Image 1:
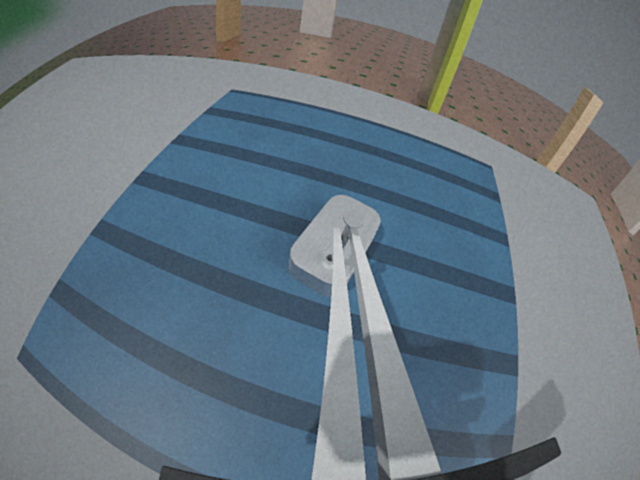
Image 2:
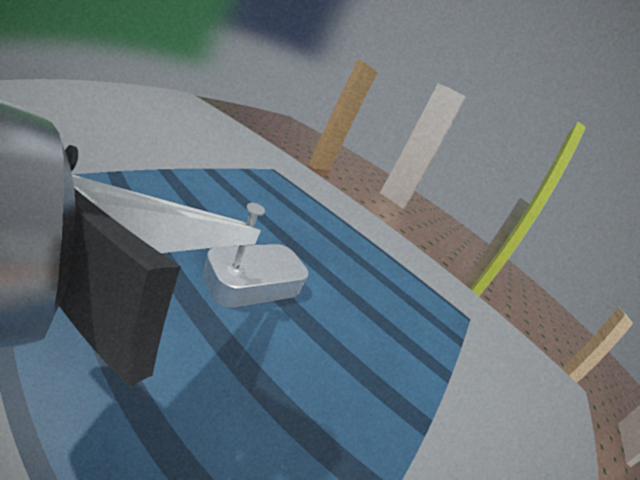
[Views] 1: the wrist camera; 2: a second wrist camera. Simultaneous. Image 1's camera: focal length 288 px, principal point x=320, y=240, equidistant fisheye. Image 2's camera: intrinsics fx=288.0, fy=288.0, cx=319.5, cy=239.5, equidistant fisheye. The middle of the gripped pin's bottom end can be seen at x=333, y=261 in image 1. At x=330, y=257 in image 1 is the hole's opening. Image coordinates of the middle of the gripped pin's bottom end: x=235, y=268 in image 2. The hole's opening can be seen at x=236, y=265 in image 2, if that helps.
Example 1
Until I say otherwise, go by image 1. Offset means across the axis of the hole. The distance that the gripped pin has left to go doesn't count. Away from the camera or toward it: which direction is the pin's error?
Toward the camera.
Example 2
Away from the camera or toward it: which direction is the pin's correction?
Away from the camera.
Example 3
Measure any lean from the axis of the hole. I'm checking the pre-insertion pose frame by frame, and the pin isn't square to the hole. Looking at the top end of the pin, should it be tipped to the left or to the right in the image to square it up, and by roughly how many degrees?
To the left, about 4°
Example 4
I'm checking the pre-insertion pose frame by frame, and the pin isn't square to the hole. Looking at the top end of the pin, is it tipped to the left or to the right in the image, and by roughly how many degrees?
To the right, about 4°
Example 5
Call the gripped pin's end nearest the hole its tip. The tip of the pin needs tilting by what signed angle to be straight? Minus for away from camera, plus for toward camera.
+4°
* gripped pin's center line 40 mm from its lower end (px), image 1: x=351, y=223
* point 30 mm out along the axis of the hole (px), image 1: x=340, y=226
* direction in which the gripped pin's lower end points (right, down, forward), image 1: [-0.17, 0.50, 0.85]
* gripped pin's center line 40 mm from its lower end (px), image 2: x=253, y=215
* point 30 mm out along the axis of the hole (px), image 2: x=249, y=225
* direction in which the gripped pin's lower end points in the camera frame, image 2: [-0.41, 0.75, 0.52]
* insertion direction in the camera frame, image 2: [-0.40, 0.80, 0.45]
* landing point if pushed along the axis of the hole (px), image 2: x=235, y=268
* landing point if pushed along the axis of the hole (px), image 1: x=332, y=262
